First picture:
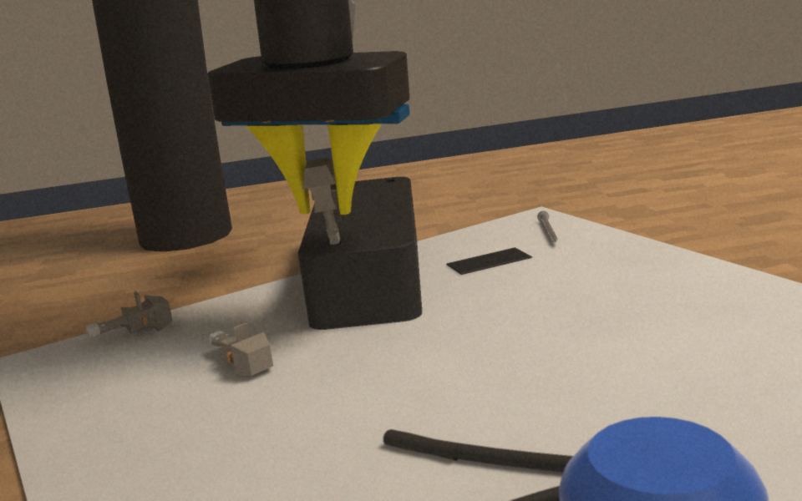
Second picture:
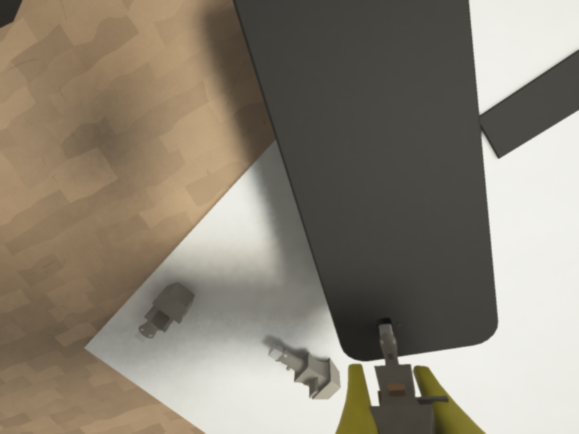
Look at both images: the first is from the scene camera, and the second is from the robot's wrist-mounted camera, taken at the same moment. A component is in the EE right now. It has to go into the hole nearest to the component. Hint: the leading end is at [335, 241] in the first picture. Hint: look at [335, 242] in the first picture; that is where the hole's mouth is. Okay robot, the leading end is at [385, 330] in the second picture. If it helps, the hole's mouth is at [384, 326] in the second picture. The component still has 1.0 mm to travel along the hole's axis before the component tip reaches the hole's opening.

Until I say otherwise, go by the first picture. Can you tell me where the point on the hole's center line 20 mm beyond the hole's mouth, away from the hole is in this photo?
[330, 207]

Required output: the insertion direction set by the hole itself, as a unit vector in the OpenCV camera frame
[0.11, 0.94, 0.32]

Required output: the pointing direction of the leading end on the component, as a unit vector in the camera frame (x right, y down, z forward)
[0.18, 0.90, 0.40]

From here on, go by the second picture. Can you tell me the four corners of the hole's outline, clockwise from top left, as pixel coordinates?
[375, 319], [390, 316], [394, 333], [379, 335]

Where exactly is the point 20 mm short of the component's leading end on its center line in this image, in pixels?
[394, 376]

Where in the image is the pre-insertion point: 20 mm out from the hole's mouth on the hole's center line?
[396, 366]

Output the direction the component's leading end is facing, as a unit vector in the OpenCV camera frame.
[0.14, -0.45, 0.88]

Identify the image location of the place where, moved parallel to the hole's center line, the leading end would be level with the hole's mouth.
[385, 329]

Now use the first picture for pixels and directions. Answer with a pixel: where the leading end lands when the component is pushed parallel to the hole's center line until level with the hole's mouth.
[335, 243]

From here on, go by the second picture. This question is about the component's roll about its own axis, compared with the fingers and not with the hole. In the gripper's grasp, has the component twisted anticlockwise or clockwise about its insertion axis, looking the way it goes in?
Anticlockwise

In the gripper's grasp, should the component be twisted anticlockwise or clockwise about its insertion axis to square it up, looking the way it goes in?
Clockwise

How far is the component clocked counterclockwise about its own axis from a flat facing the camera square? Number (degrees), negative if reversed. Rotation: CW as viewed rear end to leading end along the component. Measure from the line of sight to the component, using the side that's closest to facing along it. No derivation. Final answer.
0

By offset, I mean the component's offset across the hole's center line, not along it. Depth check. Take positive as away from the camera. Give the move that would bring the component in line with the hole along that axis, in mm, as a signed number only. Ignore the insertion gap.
-1.3

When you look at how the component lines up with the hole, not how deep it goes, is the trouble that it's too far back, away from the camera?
Yes

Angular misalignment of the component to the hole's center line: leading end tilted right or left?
Right

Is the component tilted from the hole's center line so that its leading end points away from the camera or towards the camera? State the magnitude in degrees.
5° towards

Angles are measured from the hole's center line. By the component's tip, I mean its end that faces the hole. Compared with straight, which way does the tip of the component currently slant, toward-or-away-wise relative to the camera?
Toward the camera

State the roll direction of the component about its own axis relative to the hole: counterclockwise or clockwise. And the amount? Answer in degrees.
2° clockwise
